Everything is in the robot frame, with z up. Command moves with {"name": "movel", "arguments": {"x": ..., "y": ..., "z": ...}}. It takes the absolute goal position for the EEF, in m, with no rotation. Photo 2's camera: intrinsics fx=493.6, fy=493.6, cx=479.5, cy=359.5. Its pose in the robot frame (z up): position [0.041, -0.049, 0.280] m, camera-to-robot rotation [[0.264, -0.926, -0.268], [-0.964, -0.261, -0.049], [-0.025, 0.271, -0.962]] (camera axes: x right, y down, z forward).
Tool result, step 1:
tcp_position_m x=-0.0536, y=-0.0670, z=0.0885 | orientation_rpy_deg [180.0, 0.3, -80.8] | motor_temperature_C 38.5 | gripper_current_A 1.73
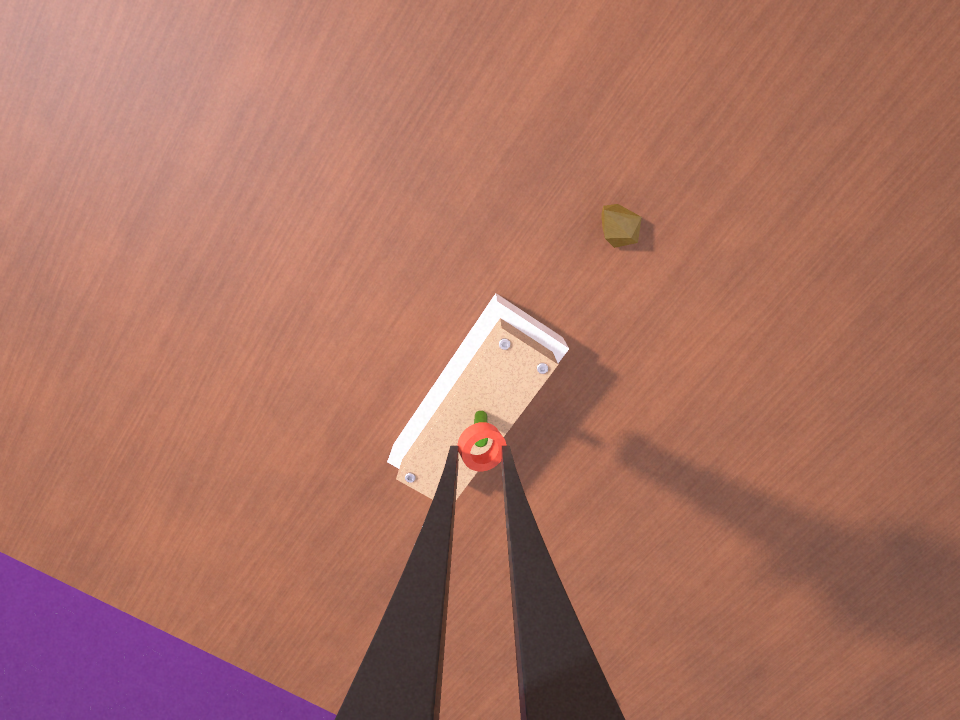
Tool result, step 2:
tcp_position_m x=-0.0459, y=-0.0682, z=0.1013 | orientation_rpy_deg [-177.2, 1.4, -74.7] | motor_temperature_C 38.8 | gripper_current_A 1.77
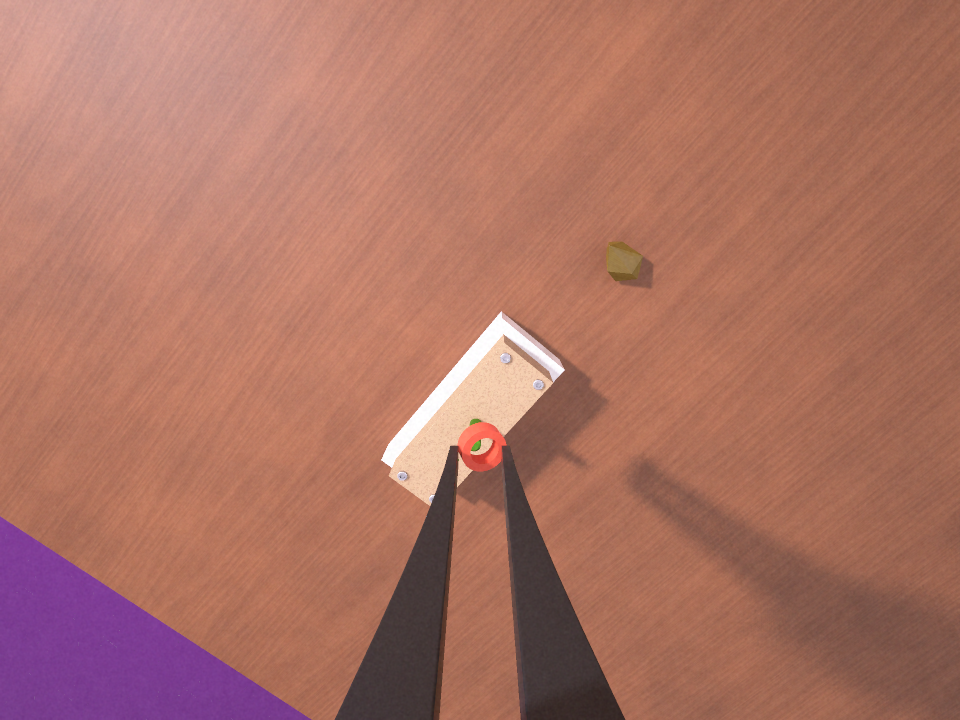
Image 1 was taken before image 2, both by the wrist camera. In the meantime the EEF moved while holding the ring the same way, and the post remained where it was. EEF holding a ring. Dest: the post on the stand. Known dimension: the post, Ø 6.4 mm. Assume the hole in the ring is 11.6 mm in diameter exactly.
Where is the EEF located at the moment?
x=-0.0459, y=-0.0682, z=0.1013

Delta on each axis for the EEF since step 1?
x=0.0077, y=-0.0012, z=0.0128

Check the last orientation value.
[-177.2, 1.4, -74.7]
